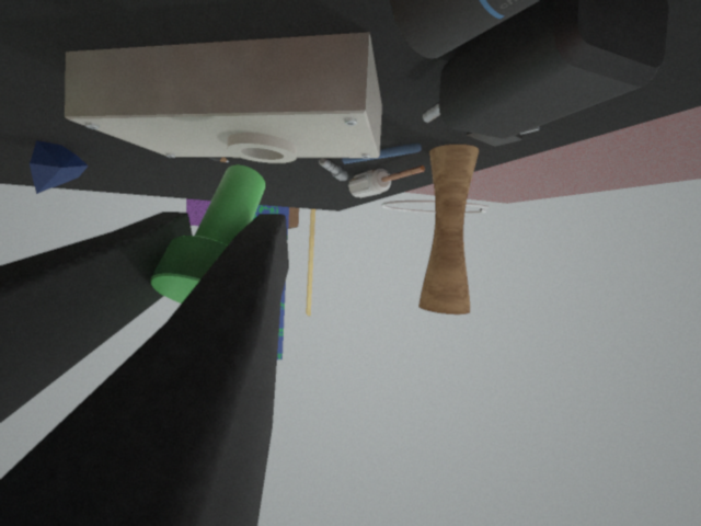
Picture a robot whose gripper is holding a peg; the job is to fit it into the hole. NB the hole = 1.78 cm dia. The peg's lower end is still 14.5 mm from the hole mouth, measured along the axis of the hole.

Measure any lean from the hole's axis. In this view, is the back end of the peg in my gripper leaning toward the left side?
Yes
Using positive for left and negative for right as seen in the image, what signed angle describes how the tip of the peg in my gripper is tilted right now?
-15°
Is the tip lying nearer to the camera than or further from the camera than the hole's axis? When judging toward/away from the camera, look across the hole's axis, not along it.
Nearer
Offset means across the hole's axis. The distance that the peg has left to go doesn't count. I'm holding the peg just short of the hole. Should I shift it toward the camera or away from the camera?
I should shift it away from the camera.
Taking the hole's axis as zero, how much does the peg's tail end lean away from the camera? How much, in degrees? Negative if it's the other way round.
-32
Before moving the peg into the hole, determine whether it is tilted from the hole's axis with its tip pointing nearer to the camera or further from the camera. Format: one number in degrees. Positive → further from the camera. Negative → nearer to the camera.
32
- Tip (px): (245, 180)
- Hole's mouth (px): (262, 154)
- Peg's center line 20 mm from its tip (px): (227, 221)
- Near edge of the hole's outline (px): (263, 148)
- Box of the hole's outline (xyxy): [240, 147, 283, 159]
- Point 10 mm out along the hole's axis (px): (261, 177)
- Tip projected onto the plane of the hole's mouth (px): (247, 141)
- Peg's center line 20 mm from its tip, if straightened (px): (243, 233)
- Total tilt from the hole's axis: 35°
